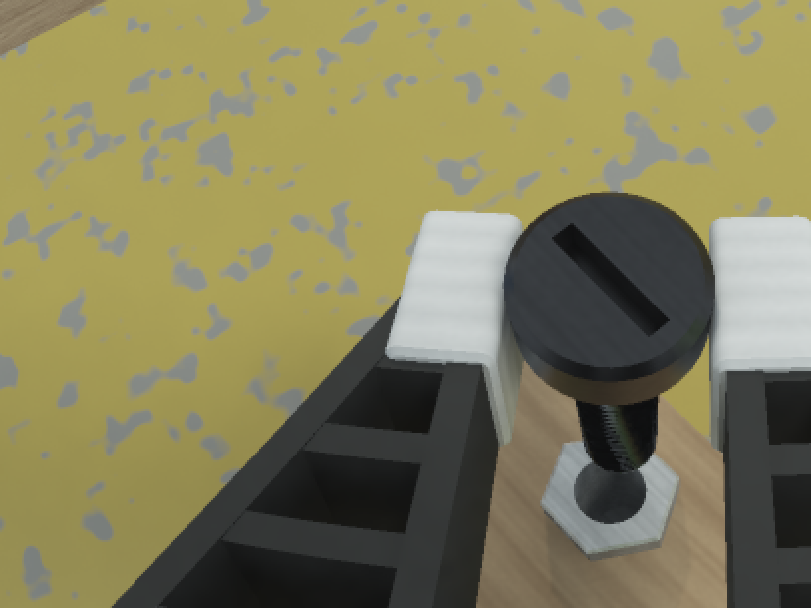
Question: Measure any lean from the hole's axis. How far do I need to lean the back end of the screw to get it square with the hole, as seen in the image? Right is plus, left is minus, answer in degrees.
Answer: -2°

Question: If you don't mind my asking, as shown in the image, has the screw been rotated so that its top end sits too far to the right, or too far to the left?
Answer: Its top end sits 2° too far to the right.

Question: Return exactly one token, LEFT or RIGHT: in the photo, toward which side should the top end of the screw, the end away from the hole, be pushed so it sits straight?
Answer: LEFT

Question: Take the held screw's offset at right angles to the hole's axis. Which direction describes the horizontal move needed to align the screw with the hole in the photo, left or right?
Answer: Left

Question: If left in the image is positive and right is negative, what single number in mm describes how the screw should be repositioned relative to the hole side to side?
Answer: +1.7 mm

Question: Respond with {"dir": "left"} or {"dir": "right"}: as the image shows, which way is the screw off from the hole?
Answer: {"dir": "right"}

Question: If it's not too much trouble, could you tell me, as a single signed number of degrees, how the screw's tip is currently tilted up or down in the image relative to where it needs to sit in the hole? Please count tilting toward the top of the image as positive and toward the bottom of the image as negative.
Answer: +2°

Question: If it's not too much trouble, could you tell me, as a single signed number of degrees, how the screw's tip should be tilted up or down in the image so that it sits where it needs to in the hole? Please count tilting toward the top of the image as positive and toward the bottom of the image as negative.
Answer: -2°

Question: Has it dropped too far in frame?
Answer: No

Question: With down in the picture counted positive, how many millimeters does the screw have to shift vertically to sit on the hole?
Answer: 3.2 mm

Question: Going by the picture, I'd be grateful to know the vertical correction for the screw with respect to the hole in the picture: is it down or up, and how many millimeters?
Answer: Down, 3.2 mm
